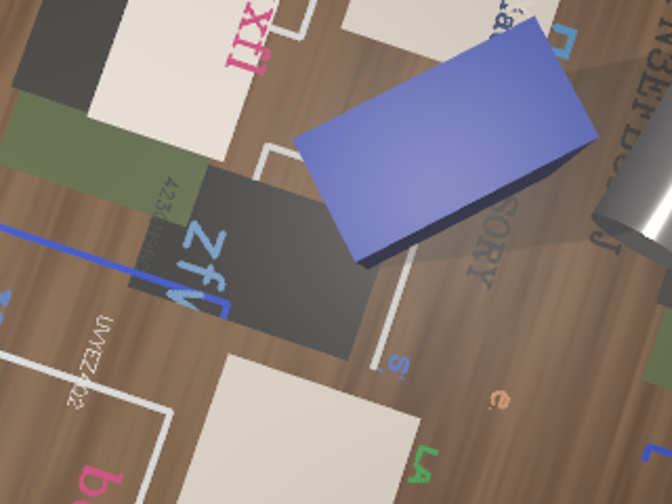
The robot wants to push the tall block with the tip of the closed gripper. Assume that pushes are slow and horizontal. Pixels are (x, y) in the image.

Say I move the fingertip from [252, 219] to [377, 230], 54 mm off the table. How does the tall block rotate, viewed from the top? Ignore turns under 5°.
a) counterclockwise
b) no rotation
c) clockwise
a
